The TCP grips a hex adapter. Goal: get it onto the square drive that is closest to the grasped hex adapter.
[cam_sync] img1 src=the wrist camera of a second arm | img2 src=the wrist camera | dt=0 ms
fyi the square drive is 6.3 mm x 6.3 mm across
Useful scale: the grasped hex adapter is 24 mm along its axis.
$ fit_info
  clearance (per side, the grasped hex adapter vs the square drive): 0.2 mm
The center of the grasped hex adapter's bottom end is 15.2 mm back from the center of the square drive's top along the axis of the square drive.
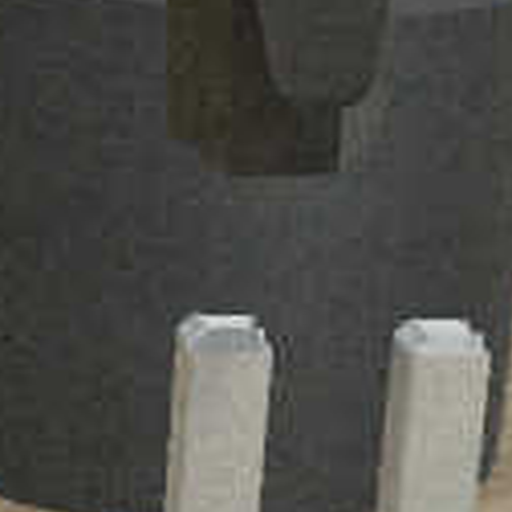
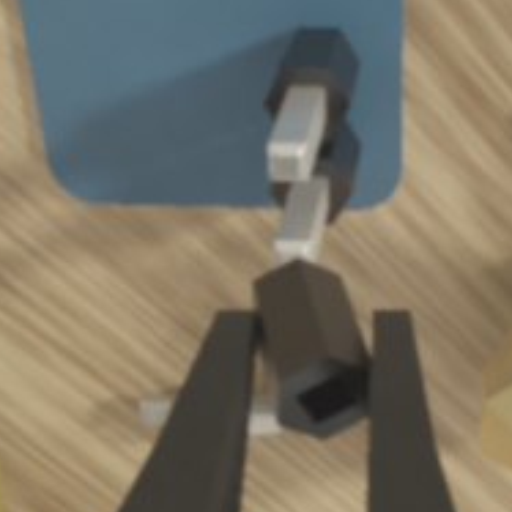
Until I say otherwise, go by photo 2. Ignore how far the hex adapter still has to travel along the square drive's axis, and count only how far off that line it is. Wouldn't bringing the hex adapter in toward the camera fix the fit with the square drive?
No

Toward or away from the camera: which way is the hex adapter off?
Toward the camera

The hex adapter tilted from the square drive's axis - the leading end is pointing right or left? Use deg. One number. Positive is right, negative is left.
-18

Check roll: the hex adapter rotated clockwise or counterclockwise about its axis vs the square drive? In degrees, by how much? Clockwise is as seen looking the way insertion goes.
counterclockwise, 25°

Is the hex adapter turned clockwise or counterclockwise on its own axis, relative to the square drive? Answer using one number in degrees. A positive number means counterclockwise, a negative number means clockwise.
25
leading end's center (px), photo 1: [275, 131]
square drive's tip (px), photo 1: [225, 321]
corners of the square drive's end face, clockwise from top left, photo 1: [186, 310], [252, 312], [265, 332], [197, 330]
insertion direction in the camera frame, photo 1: [-0.08, 0.95, 0.31]
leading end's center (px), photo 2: [295, 297]
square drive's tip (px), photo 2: [292, 261]
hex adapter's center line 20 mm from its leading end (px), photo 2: [321, 381]
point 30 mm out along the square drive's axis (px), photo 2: [265, 361]
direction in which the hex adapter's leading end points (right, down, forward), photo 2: [-0.24, -0.63, 0.74]
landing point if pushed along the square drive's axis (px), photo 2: [307, 250]
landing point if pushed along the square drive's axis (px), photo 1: [259, 332]

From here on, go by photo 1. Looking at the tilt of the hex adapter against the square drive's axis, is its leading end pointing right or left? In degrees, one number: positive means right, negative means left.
3

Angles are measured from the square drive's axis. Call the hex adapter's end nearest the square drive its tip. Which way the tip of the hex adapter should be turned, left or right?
It should be turned to the left.
